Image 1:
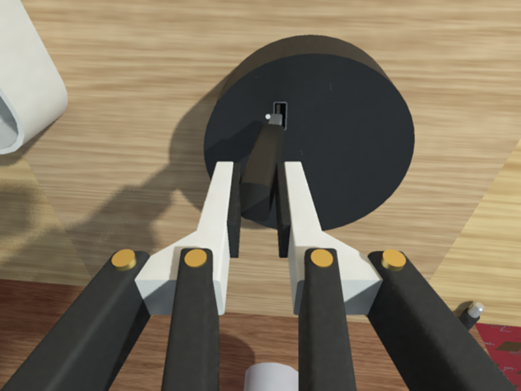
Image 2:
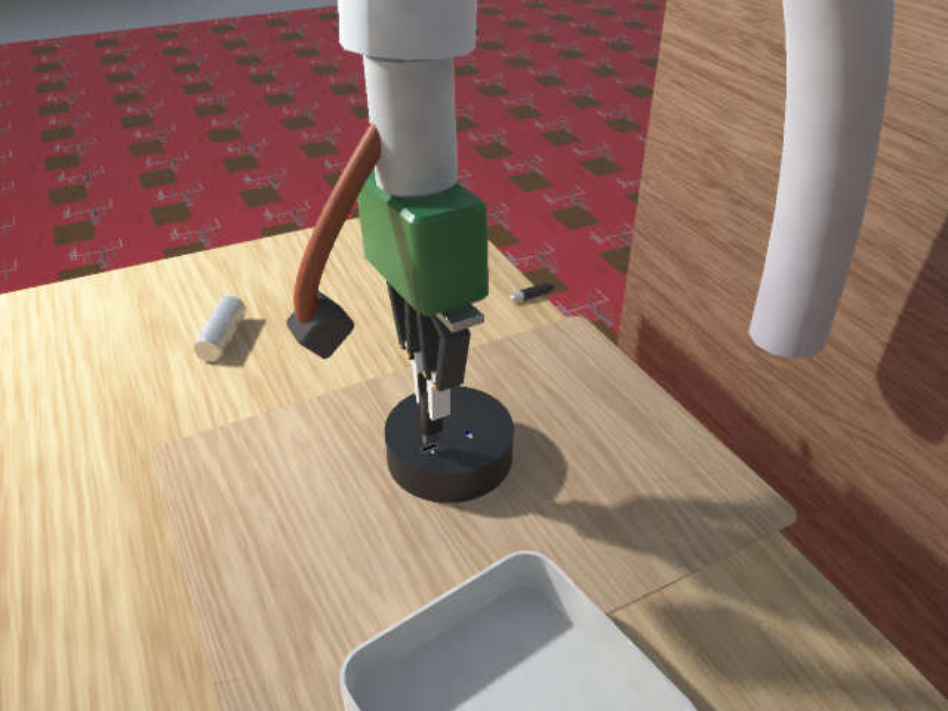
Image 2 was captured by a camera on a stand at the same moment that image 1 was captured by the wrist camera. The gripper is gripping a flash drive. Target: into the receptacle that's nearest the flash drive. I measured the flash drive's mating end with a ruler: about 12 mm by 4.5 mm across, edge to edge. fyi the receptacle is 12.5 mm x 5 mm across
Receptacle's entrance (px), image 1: (280, 116)
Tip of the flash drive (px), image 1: (276, 127)
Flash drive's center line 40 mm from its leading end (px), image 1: (259, 183)
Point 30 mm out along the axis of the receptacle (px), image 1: (278, 152)
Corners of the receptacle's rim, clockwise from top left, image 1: (274, 102), (286, 102), (285, 129), (274, 129)
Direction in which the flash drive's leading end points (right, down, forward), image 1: [0.17, -0.62, 0.76]
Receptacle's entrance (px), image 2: (429, 447)
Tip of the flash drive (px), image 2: (431, 440)
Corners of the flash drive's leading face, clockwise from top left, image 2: (422, 441), (437, 436), (440, 440), (425, 445)
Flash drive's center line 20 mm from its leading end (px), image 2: (431, 422)
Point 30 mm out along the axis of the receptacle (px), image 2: (428, 418)
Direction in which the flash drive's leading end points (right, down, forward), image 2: [-0.05, 0.73, 0.68]
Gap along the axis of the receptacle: 8.1 mm
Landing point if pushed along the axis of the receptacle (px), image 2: (431, 448)
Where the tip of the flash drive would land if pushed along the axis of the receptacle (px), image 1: (276, 118)
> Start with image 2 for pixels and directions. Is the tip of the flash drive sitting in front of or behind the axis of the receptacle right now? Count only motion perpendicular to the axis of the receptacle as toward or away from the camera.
In front
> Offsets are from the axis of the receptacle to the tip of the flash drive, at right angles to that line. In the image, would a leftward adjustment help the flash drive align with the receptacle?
Yes
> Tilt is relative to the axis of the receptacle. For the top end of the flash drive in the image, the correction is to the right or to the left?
left
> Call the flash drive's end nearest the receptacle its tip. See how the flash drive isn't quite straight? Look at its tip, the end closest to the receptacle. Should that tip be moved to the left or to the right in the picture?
Right
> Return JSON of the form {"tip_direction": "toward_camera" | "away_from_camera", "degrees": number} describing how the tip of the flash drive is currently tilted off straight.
{"tip_direction": "away_from_camera", "degrees": 5.6}
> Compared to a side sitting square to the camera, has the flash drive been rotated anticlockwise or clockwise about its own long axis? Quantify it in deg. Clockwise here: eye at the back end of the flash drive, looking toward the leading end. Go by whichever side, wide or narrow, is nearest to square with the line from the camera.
Unclear from this view: probably between 17.0° anticlockwise and 48.0° anticlockwise. I'd look again from closer, or from another side.
